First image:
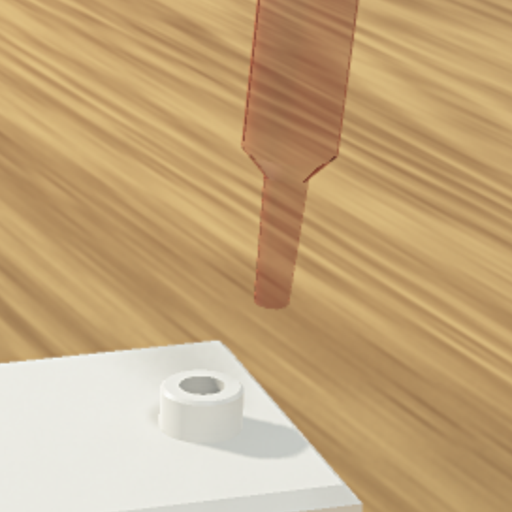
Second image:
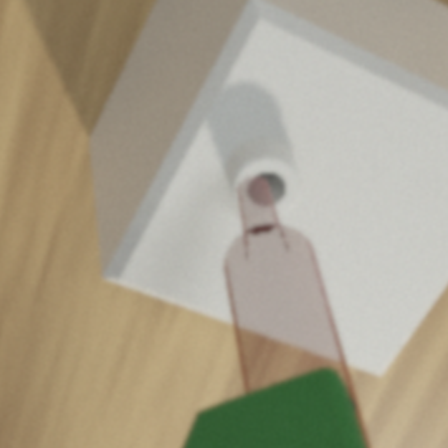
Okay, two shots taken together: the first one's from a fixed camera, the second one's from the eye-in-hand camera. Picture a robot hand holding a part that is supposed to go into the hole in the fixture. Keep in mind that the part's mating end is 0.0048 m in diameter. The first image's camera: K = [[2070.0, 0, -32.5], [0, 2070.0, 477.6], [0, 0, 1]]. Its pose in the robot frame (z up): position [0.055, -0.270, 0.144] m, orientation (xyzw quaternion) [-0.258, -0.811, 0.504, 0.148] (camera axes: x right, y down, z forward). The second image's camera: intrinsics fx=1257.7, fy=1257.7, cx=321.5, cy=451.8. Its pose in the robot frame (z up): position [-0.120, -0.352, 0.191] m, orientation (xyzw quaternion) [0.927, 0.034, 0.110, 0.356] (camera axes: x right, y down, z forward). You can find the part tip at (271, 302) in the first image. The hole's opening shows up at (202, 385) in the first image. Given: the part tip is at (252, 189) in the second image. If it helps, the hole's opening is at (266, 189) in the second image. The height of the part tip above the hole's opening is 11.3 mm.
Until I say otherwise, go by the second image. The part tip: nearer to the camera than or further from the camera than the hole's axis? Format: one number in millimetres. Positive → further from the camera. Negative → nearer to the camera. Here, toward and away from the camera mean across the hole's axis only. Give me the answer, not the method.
-7.4
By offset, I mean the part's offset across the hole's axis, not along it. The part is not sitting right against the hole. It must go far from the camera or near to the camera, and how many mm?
Far from the camera, by 7.4 mm.
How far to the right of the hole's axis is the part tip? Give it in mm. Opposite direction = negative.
-1.7
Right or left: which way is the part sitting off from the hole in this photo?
left
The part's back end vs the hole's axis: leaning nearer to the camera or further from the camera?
Nearer
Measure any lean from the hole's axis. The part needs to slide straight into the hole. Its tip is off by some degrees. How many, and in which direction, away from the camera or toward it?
4 degrees, away from the camera.
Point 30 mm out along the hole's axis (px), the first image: (210, 132)
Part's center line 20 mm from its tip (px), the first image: (292, 129)
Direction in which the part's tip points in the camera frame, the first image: [-0.04, 0.88, 0.47]
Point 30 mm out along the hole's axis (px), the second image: (305, 325)
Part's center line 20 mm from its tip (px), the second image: (272, 275)
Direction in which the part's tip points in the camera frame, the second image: [-0.15, -0.63, 0.76]
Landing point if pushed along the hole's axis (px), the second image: (240, 144)
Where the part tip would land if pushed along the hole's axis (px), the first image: (266, 394)
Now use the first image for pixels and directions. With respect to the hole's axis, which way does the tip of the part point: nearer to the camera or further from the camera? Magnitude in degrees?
1 degree further
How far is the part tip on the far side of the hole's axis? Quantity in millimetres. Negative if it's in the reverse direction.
-2.0
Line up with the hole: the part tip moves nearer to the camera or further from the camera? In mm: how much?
2.0 mm further
